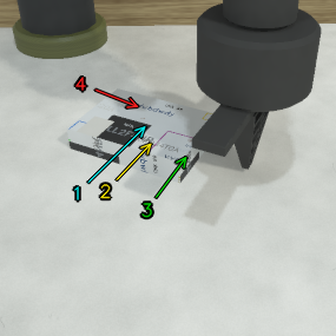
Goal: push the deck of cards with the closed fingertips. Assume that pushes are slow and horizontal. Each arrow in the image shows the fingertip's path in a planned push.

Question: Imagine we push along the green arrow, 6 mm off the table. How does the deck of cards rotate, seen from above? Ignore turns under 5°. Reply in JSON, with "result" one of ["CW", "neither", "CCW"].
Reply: {"result": "CCW"}
